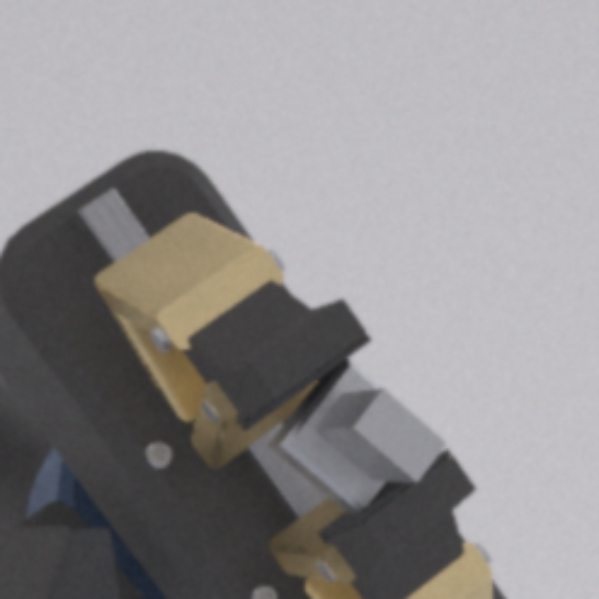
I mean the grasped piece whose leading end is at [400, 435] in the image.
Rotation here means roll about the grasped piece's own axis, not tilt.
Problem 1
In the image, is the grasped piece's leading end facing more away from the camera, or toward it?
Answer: toward
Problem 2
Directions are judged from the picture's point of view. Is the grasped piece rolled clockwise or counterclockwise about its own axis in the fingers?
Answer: counterclockwise
